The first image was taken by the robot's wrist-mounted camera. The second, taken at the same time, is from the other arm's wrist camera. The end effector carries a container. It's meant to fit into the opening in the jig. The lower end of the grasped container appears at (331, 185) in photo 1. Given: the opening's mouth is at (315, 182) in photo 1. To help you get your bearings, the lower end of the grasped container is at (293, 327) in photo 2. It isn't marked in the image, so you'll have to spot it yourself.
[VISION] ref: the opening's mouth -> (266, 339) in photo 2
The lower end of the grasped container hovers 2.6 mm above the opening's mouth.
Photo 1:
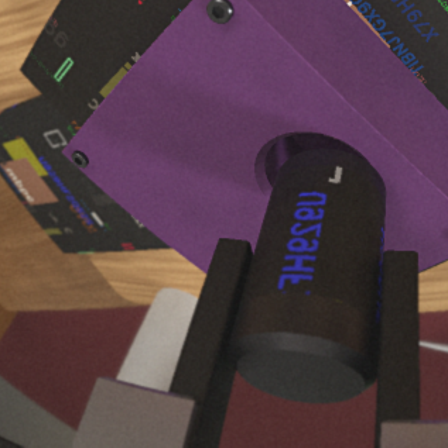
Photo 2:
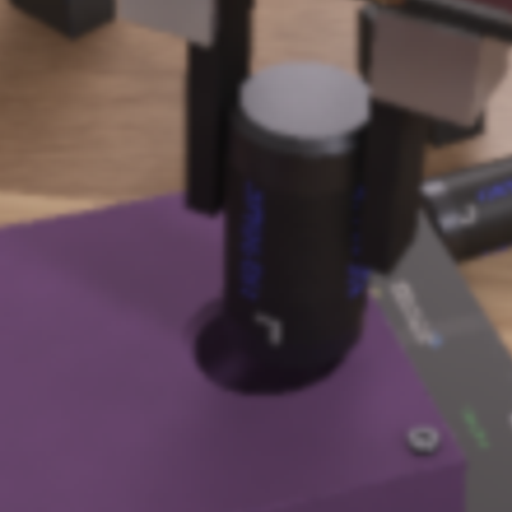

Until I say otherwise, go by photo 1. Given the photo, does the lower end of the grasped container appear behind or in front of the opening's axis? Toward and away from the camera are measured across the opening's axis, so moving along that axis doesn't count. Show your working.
Photo 1: leading end at (331, 185), opening at (315, 182)
Photo 2: leading end at (293, 327), opening at (266, 339)
Let g be the gap along the axis, d the offset away from photo 1's camera, and s the offset to the right in photo 1
s ≈ 3.7 mm
In photo 1 it looks -0.4 mm out along the axis: 0.71 g + 0.71 d - 0.01 s = -0.4
In photo 2 it looks 1.8 mm out along the axis: 0.77 g - 0.47 d - 0.44 s = 1.8
Solving: g = 2.6 mm, d = -3.1 mm
Final answer: In front
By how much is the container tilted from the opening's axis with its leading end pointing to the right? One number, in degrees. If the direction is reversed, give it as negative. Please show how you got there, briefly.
Leading end at (331, 185)
30 mm back along its center line: (313, 292)
If it were straight, that would be at (301, 290)
The difference has a component of 12.3 px to the right
At about 5.37 px/mm, that's 12.3 / 5.37 = 2.3 mm
Its tail end leans asin(2.3 / 30) = 4° that way, so its leading end points to the left
Final answer: -4
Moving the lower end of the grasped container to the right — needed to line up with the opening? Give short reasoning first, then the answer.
Leading end at (331, 185), opening at (315, 182)
Gap along the axis ≈ 2.6 mm
Pushed straight in, it lands at (333, 178)
Its miss has a component of 15.9 px to the right
Scale that way ≈ 4.28 px/mm
Offset = 15.9 / 4.28 = 3.7 mm
Final answer: No
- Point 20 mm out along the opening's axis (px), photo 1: (295, 245)
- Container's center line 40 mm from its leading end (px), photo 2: (304, 143)
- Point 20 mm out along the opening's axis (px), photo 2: (261, 249)
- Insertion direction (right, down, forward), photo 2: [-0.06, 0.85, 0.53]
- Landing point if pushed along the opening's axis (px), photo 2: (293, 338)
